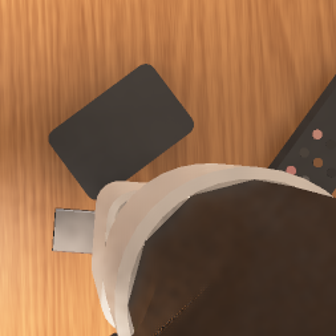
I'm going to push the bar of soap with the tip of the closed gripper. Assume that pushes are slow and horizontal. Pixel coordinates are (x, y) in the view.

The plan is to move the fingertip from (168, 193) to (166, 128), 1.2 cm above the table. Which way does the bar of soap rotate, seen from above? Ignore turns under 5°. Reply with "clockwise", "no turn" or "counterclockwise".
counterclockwise
